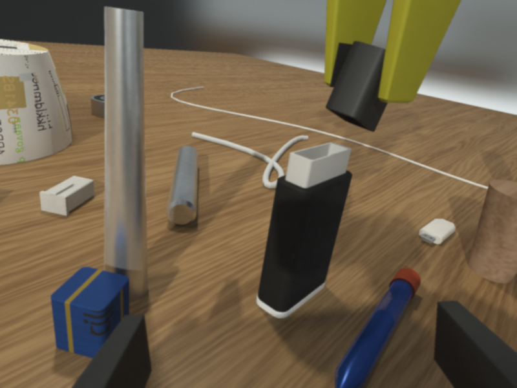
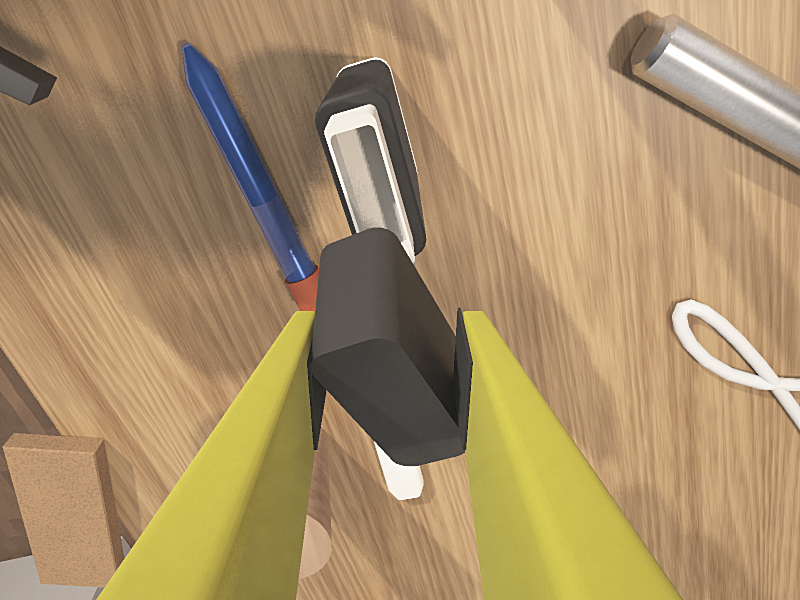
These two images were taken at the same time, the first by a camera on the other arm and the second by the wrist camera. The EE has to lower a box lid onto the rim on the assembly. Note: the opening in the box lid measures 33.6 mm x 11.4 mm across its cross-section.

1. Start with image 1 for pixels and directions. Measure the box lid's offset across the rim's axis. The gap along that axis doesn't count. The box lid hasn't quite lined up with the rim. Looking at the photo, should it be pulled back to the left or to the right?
It should be pulled back to the left.
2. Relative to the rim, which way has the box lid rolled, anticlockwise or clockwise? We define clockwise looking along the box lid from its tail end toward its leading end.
anticlockwise
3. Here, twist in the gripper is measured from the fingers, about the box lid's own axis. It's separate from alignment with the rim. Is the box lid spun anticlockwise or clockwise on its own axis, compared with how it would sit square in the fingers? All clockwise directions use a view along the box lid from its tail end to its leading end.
anticlockwise
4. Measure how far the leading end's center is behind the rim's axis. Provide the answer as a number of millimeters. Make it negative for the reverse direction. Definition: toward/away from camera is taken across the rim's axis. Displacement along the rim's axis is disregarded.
15.8
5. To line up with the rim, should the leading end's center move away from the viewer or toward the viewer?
toward
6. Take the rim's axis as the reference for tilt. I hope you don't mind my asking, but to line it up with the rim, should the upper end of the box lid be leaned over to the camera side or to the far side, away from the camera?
Camera side
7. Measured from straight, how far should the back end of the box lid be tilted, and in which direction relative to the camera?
14°, toward the camera
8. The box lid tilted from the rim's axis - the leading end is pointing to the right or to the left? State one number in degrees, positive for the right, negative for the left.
-11
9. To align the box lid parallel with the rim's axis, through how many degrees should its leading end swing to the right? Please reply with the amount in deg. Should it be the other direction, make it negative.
11
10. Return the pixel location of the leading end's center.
(351, 120)
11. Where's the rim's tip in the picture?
(322, 150)
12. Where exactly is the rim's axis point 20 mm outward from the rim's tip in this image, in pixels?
(333, 100)
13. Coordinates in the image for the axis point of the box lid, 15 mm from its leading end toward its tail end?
(366, 86)
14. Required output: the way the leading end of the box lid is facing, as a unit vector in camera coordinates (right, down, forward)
[-0.38, 0.90, 0.20]
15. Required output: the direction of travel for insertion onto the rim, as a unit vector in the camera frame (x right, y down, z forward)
[-0.14, 0.90, 0.41]
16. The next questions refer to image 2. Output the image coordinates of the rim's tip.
(371, 199)
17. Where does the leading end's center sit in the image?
(393, 300)
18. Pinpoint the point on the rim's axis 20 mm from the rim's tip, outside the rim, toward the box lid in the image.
(368, 235)
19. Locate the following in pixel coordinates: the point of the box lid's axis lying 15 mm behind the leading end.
(395, 360)
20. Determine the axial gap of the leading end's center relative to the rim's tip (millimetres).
10.6
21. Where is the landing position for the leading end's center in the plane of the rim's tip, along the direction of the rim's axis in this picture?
(392, 277)
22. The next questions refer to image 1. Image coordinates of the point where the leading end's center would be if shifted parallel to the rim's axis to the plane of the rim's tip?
(345, 145)
